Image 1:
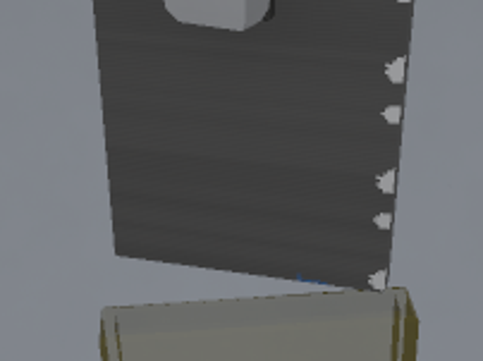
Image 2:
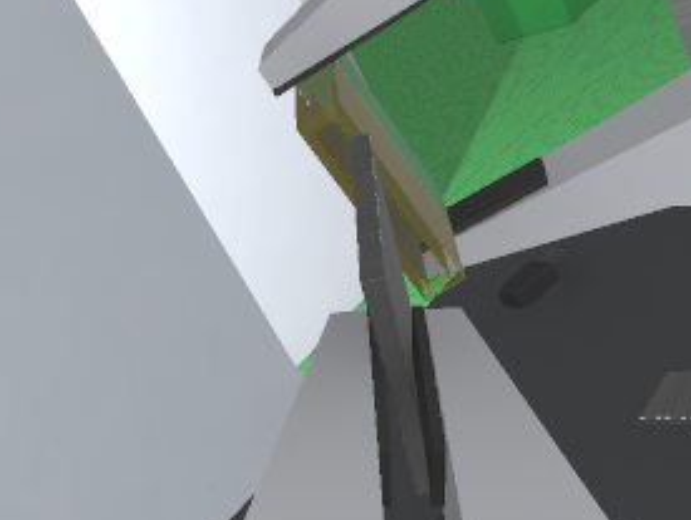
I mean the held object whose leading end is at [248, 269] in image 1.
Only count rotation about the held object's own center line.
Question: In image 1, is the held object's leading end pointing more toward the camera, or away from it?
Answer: away
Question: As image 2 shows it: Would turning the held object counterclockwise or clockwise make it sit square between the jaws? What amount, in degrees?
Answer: 12 degrees clockwise
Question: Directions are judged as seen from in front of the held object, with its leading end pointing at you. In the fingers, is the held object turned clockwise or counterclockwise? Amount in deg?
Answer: 12 degrees clockwise
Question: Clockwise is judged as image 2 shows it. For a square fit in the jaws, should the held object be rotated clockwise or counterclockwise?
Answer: clockwise
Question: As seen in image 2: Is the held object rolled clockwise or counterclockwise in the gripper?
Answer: counterclockwise
